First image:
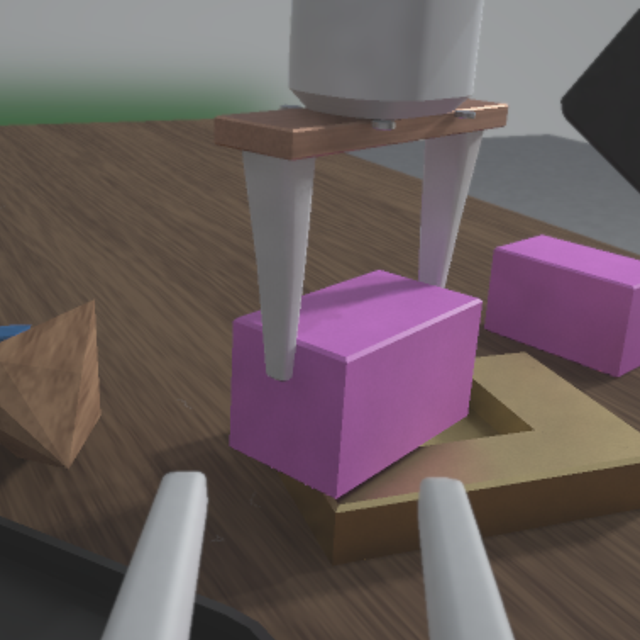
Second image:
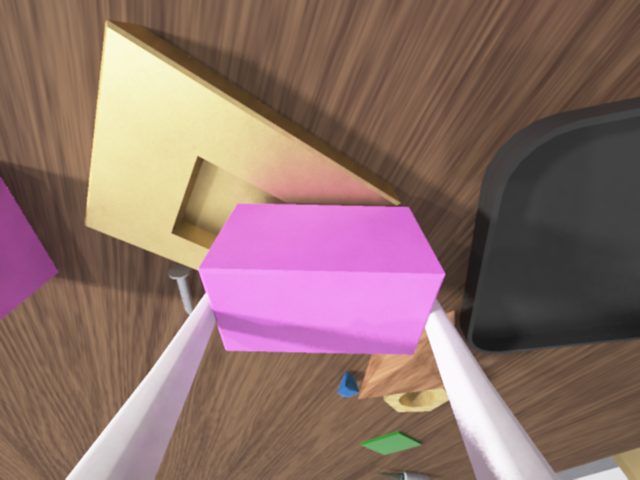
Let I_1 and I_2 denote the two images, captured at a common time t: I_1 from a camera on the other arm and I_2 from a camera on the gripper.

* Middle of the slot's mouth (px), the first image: (408, 414)
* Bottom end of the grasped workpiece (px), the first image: (354, 432)
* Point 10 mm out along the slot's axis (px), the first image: (411, 382)
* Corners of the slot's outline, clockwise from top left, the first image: (286, 398), (471, 377), (535, 430), (330, 459)
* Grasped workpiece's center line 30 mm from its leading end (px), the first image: (363, 327)
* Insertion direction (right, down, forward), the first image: [-0.05, 0.94, 0.34]
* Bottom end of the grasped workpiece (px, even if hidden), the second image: (322, 243)
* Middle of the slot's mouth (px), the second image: (261, 235)
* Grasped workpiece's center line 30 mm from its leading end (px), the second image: (320, 303)
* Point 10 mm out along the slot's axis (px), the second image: (256, 251)
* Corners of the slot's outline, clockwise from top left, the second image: (197, 155), (352, 237), (306, 291), (170, 233)
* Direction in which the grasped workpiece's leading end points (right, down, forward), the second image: [0.02, -0.57, 0.82]
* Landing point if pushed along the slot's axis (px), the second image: (322, 239)
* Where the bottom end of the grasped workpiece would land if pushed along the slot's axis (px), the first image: (353, 441)

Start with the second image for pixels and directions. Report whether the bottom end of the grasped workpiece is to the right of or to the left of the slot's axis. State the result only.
Right

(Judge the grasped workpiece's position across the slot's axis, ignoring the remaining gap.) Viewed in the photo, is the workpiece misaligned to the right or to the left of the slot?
Right

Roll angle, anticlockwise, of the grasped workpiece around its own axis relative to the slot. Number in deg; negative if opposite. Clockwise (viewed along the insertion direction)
31

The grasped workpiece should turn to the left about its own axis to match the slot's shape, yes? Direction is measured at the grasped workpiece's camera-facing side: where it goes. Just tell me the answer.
No

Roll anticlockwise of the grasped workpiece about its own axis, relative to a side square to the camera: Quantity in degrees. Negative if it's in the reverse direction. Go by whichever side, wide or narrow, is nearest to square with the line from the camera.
0
